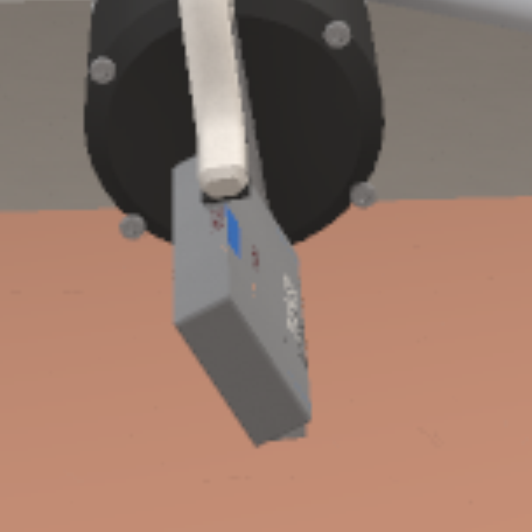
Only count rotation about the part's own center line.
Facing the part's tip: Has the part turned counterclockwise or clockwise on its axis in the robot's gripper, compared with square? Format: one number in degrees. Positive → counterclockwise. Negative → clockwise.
21
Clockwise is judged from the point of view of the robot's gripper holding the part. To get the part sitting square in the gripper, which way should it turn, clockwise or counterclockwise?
counterclockwise
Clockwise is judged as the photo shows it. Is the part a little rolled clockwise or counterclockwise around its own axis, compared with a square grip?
counterclockwise
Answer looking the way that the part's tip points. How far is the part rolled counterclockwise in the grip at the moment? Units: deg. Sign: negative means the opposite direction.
-21
